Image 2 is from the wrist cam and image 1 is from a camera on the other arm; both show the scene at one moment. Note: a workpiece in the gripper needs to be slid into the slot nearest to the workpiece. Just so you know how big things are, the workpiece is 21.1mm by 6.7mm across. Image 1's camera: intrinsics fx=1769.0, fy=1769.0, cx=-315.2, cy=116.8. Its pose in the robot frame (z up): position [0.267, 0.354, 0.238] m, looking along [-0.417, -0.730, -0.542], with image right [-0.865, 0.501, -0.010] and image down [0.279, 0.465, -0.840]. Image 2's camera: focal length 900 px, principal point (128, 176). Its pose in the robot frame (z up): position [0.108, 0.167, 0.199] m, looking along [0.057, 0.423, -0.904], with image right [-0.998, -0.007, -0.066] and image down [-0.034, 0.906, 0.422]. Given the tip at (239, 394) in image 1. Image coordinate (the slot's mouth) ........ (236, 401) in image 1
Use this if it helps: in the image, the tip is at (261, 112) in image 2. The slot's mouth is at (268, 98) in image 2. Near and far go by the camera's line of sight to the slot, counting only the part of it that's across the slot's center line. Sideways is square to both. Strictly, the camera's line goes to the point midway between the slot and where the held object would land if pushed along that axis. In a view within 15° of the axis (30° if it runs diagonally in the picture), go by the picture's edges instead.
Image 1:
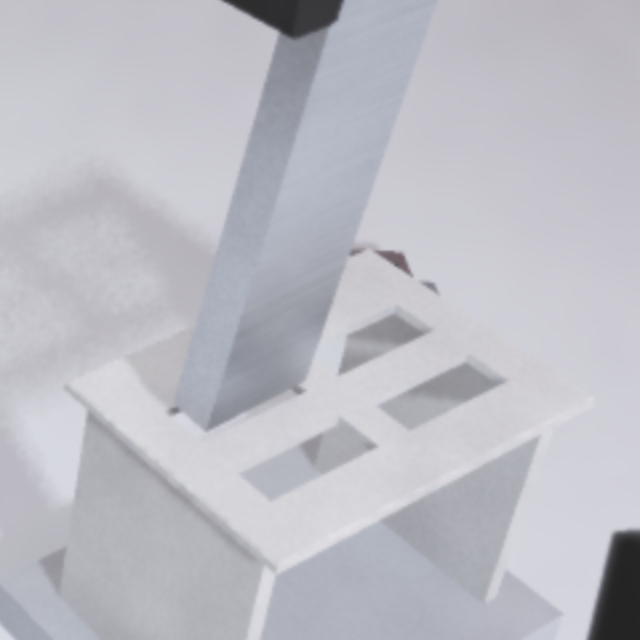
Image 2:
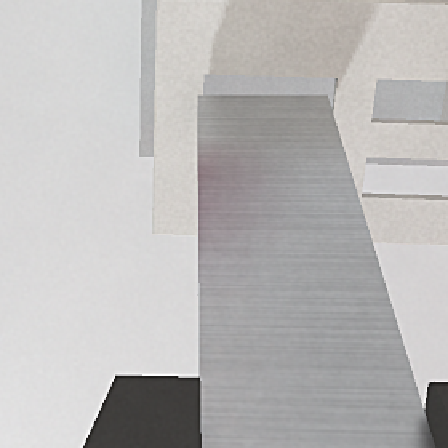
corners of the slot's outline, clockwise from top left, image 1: (164, 411), (269, 362), (307, 391), (200, 442)
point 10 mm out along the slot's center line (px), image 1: (246, 351)
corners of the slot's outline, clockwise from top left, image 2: (203, 74), (337, 78), (332, 121), (202, 117)
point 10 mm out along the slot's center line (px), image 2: (273, 119)
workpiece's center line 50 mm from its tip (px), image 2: (288, 297)
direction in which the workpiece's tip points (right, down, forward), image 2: [0.06, -0.50, 0.87]
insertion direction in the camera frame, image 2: [0.07, -0.42, 0.90]
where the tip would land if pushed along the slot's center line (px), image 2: (259, 105)
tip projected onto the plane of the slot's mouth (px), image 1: (235, 410)

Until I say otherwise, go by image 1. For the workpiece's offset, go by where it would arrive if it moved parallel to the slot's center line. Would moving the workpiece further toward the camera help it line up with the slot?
No

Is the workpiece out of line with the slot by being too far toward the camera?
Yes

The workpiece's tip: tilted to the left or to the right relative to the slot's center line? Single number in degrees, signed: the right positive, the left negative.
-4

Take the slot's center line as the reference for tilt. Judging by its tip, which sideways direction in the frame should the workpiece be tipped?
Right

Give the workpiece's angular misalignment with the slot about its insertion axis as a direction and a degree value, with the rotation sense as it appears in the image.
anticlockwise 2 deg

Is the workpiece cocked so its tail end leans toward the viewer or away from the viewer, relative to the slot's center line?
toward

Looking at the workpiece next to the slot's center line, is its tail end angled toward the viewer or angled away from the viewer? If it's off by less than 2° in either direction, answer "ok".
toward
